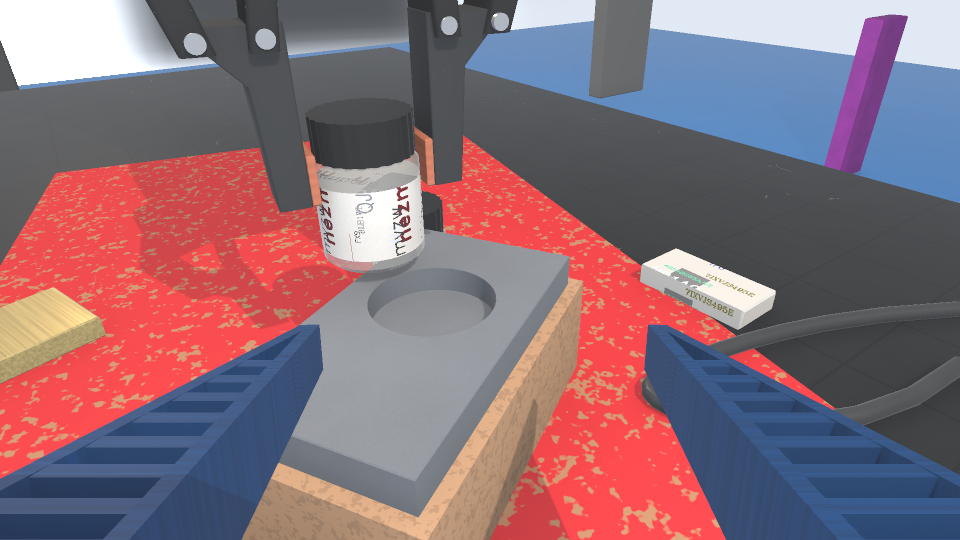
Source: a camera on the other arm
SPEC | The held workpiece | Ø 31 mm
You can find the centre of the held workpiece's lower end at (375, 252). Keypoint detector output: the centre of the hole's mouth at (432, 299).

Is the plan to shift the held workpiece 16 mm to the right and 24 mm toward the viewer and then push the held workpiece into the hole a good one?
Yes. It's already straight, so go ahead.

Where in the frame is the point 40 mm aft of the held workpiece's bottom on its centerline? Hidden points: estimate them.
(361, 126)

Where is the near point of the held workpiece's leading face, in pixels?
(375, 272)

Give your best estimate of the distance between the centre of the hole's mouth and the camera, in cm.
17.3 cm

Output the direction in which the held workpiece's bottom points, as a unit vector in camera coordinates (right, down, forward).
[0.01, 0.87, 0.49]

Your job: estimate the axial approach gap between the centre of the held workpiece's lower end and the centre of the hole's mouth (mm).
5 mm

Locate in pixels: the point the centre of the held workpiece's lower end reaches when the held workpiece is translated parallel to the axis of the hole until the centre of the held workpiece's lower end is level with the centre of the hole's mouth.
(377, 264)

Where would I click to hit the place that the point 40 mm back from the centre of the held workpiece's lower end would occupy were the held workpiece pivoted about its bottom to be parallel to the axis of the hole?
(361, 126)

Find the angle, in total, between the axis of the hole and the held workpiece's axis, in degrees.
0°
